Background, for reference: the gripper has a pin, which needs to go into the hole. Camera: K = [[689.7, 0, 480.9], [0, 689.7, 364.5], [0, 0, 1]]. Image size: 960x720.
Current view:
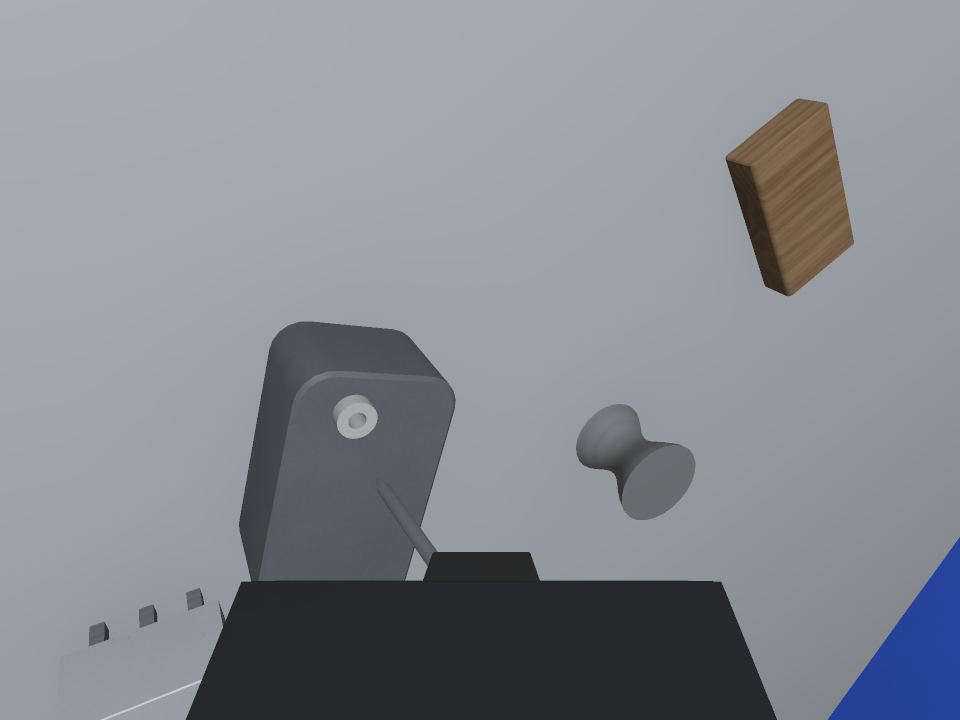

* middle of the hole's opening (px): (357, 420)
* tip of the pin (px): (377, 479)
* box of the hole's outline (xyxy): [348, 412, 366, 428]
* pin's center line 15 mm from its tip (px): (404, 518)
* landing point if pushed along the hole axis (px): (346, 422)

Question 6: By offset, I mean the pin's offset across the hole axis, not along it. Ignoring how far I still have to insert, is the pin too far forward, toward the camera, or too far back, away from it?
It's too far forward.

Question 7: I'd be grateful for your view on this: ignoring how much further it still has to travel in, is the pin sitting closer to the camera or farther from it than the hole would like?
closer

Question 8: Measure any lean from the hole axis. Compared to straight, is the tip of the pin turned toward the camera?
No

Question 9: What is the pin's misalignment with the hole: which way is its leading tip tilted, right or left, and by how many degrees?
Left, 4 degrees

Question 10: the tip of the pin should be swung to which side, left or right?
right
